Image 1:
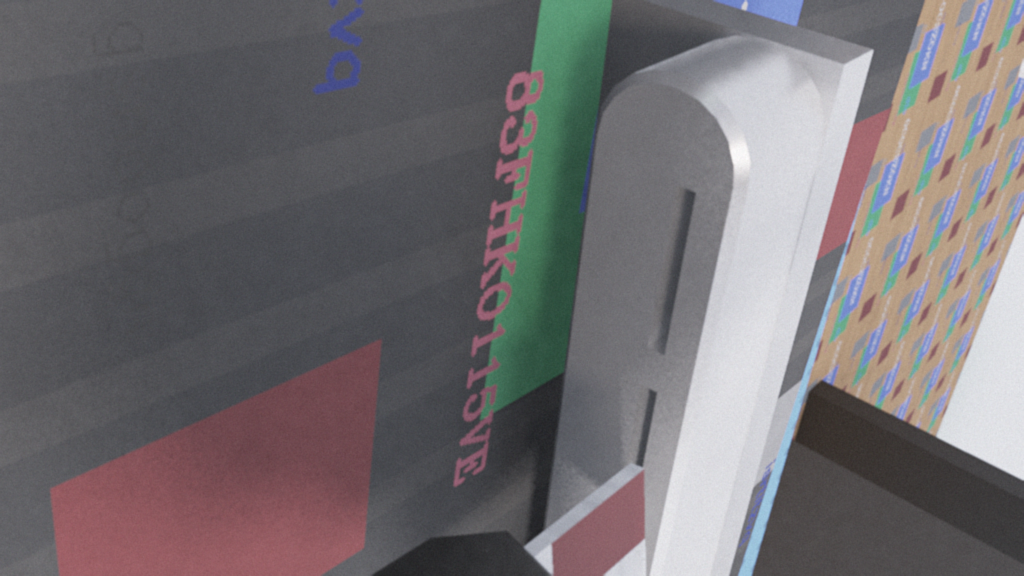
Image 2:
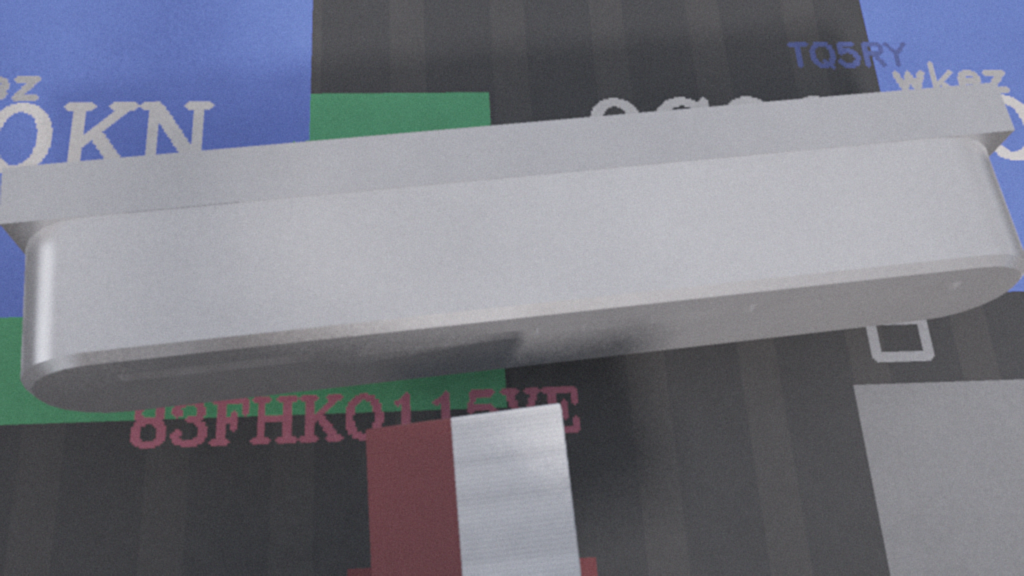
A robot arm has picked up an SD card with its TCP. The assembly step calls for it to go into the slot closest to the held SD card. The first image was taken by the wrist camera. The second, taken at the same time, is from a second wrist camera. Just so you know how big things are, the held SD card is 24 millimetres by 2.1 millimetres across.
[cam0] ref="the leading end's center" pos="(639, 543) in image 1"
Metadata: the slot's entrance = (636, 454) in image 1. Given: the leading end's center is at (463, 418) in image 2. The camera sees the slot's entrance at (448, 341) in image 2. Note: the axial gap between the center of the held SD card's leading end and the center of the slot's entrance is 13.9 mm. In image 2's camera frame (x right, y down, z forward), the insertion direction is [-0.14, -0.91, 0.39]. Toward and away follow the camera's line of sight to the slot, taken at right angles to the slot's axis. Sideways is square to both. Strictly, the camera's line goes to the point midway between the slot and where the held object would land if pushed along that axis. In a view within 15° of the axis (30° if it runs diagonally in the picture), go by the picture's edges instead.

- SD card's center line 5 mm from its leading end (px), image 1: (617, 563)
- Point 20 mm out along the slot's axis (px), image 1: (549, 527)
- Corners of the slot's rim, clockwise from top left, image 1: (640, 383), (657, 392), (632, 521), (617, 511)
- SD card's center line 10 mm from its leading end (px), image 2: (469, 499)
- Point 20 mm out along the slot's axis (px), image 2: (467, 486)
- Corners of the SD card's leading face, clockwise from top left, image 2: (365, 428), (559, 402), (561, 407), (370, 433)
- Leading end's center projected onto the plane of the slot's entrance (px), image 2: (449, 313)
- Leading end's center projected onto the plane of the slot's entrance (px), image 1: (696, 490)

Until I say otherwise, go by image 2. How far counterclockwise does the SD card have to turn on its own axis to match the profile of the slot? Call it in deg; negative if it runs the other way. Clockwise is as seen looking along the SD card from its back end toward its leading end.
-12.5

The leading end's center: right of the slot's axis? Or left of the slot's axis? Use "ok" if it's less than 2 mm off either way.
ok

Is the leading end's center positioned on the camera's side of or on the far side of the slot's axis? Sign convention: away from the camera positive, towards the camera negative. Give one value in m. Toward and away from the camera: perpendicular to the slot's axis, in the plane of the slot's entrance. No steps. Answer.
-0.0102

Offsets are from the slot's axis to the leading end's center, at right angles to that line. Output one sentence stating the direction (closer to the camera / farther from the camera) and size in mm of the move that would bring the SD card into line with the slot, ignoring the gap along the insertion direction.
Move it 10.2 mm farther from the camera.

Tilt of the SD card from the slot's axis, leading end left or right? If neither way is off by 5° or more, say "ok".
ok

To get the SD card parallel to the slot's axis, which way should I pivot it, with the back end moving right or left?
Right

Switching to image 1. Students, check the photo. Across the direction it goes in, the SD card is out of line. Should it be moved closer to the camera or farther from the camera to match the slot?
Farther
